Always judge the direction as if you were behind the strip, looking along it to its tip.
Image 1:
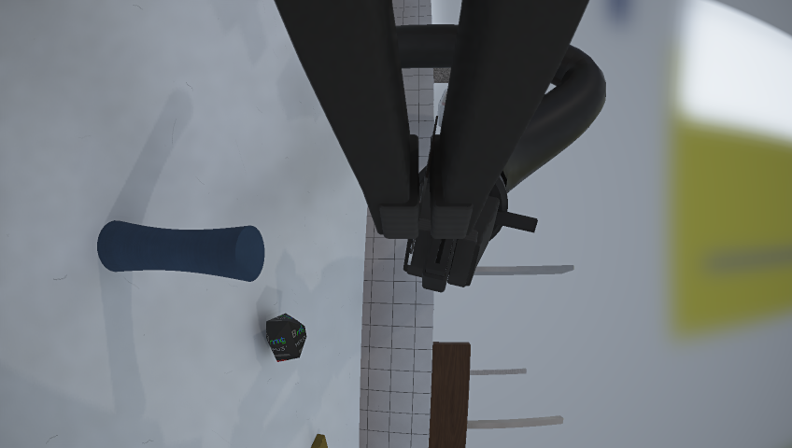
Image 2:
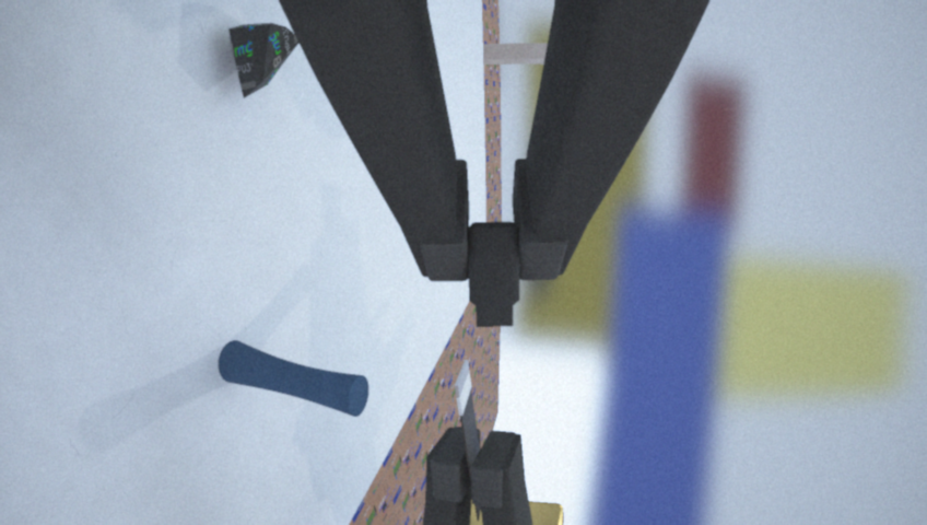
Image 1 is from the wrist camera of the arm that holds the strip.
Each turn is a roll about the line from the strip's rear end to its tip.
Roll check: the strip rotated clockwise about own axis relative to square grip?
Yes
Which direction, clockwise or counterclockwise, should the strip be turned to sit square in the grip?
Counterclockwise
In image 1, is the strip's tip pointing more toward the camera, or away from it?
Away
